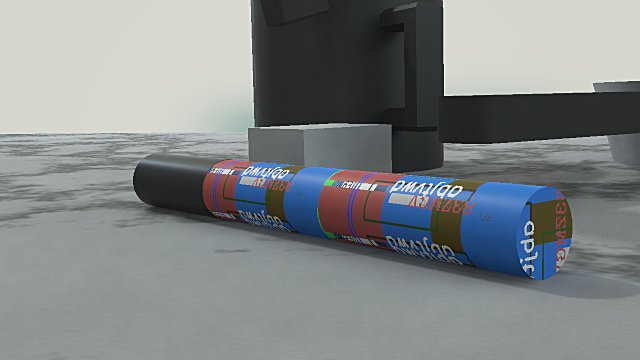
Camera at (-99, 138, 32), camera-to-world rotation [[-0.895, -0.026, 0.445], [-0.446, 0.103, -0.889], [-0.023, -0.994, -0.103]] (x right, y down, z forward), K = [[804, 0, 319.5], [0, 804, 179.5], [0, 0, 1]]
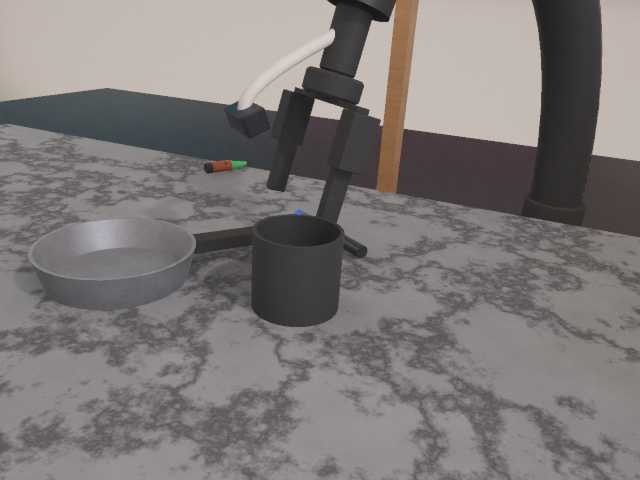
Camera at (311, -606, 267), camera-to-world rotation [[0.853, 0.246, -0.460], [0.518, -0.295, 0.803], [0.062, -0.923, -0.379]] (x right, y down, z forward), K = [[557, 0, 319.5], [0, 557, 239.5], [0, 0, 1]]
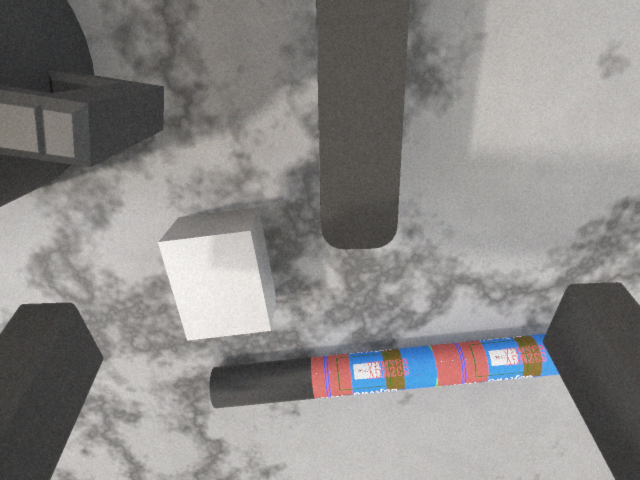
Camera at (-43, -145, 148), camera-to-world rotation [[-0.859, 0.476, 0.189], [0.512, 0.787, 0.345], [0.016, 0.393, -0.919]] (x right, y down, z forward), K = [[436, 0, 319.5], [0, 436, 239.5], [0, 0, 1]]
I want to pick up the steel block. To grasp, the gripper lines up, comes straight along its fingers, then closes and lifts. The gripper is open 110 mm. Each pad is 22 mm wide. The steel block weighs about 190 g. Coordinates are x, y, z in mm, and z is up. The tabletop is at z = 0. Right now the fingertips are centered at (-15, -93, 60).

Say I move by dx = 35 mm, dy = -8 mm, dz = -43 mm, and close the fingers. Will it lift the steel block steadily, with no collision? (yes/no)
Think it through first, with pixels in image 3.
Open fingertips: (55, 284) and (379, 272)
Their height above the table: 17 mm
Way in: clear.
The fingers overlap it by 9 mm from their tips.
Width at the pads: 30 mm
Once gripped, the pads press on it head-on.
Weight: about 190 g
Center of mass: (223, 272)
The pads can hold that.
Answer: yes

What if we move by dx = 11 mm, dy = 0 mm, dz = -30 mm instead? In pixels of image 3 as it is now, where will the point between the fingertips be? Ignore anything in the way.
(290, 281)

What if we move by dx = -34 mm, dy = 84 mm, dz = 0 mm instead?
(569, 479)

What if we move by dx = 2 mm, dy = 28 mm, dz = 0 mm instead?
(370, 401)
